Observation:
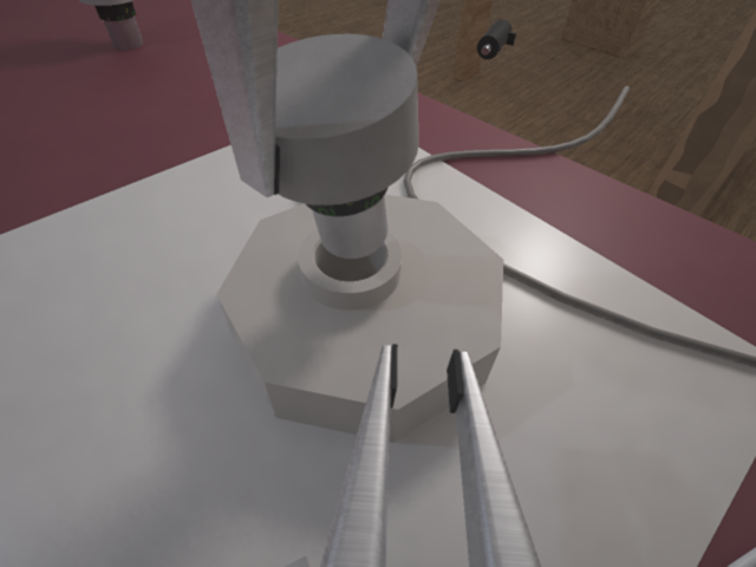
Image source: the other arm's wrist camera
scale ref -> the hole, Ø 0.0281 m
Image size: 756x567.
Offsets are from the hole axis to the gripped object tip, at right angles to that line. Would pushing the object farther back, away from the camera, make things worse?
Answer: No
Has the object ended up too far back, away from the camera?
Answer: No
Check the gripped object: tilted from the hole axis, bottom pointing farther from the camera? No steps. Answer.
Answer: yes
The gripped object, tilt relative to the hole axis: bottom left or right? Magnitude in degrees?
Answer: right, 7 deg
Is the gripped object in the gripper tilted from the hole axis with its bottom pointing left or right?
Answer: right
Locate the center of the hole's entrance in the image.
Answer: (350, 253)
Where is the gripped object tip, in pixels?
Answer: (354, 233)
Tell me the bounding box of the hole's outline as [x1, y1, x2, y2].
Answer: [314, 229, 385, 279]
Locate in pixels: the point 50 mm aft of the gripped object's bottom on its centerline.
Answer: (329, 110)
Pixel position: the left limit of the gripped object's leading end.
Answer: (322, 236)
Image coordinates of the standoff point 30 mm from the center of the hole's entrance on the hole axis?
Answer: (348, 191)
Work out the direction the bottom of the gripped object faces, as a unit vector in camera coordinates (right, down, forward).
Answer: [0.10, 0.58, 0.81]
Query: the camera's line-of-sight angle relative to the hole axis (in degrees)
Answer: 45 deg
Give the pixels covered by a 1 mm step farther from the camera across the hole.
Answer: 1.8
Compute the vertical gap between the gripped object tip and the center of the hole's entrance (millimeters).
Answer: 15.0 mm
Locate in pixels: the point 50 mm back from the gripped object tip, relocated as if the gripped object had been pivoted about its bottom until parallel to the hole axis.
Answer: (352, 99)
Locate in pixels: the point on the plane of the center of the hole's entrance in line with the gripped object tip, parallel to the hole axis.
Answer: (354, 262)
